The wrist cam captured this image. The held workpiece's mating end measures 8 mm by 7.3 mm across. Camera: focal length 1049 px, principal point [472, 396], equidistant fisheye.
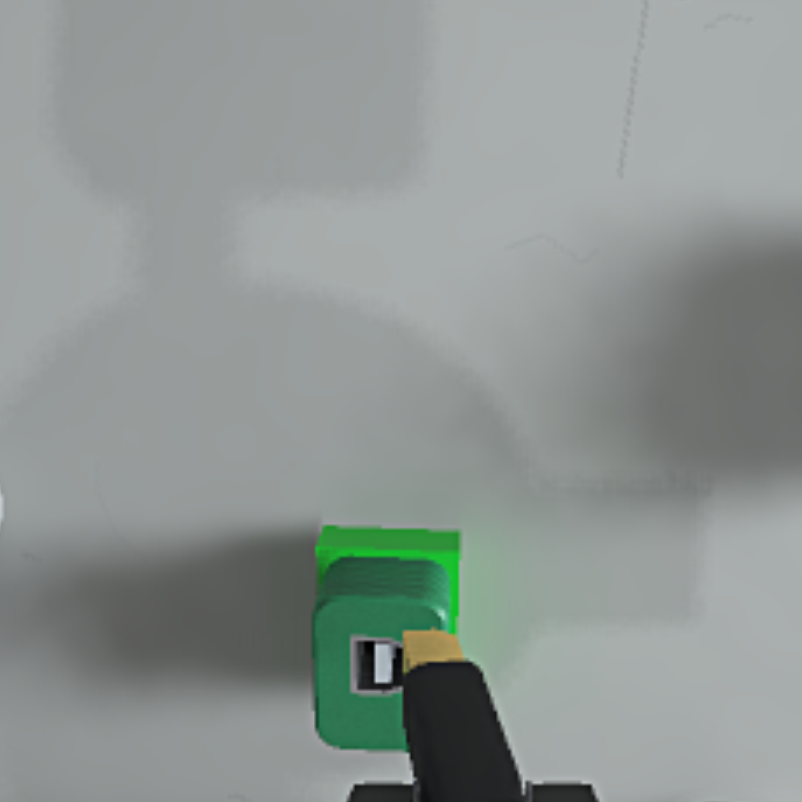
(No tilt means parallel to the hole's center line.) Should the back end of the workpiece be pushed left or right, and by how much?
Left, 10°

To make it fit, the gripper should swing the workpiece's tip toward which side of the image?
Right

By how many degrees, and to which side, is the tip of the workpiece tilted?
10° to the left

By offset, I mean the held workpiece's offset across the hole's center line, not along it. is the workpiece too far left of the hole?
no

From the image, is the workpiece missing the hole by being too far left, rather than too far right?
No

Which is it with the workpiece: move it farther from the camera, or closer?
Move it farther from the camera, 8.6 mm.

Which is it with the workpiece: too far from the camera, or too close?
Too close to the camera, 8.6 mm.
